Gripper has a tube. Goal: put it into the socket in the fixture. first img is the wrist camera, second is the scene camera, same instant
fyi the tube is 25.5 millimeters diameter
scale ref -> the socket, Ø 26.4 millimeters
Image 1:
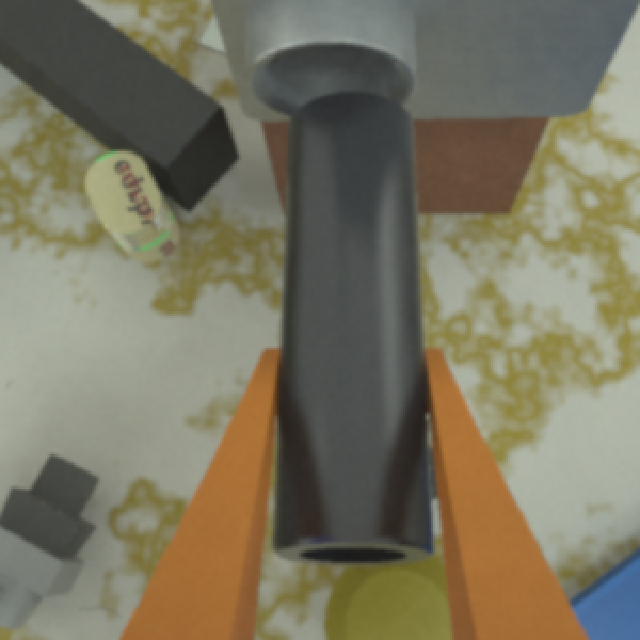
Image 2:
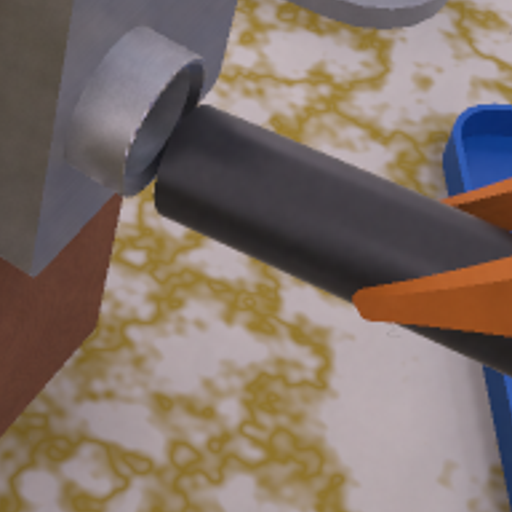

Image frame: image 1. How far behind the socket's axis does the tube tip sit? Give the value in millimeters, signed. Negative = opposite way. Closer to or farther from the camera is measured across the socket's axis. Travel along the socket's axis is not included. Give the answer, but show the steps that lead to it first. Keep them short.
Image 1: tip at (351, 130), socket at (330, 86)
Image 2: tip at (185, 160), socket at (164, 128)
Let g be the gap along the axis, d the offset away from image 1's camera, and s the offset to the right in image 1
s ≈ 4.2 mm
In image 1 it looks 8.7 mm out along the axis: 0.87 g + 0.49 d - 0.01 s = 8.7
In image 2 it looks 3.7 mm across the axis (down is positive): 0.69 d - 0.72 s = 3.7
Solving: g = 4.6 mm, d = 9.7 mm
=> 9.7
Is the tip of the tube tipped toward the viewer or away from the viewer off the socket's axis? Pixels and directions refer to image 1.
away
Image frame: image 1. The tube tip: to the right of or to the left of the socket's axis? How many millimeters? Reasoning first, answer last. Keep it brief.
Tip at (351, 130), socket at (330, 86)
Gap along the axis ≈ 4.6 mm
Pushed straight in, it lands at (351, 110)
Its miss has a component of 20.9 px to the right
Scale that way ≈ 5.03 px/mm
Offset = 20.9 / 5.03 = 4.2 mm
=> 4.2 mm right
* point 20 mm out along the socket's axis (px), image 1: (329, 181)
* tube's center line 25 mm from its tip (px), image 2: (291, 206)
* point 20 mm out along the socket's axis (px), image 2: (247, 175)
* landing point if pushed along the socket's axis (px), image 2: (167, 149)
